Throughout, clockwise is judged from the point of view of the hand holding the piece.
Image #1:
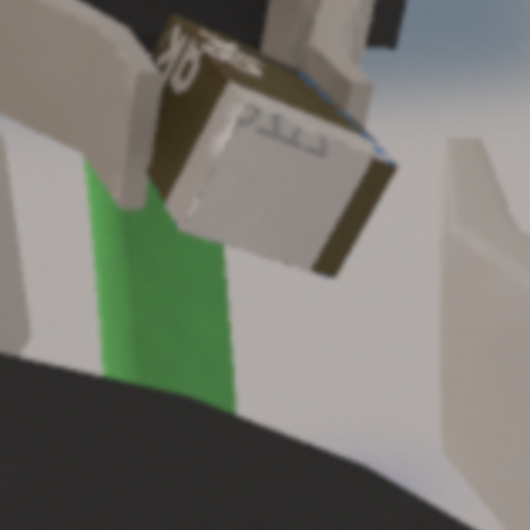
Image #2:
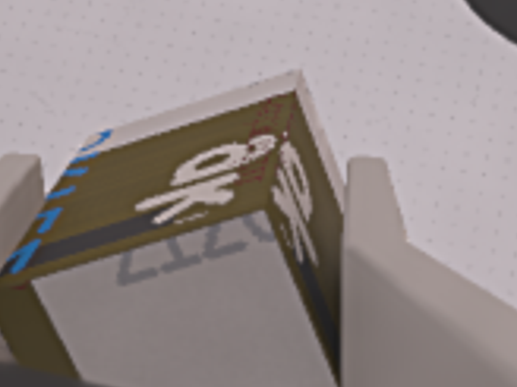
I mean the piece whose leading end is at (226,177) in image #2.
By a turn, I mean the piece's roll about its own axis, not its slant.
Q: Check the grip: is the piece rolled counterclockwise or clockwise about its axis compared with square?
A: counterclockwise

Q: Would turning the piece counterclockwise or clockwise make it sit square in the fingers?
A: clockwise
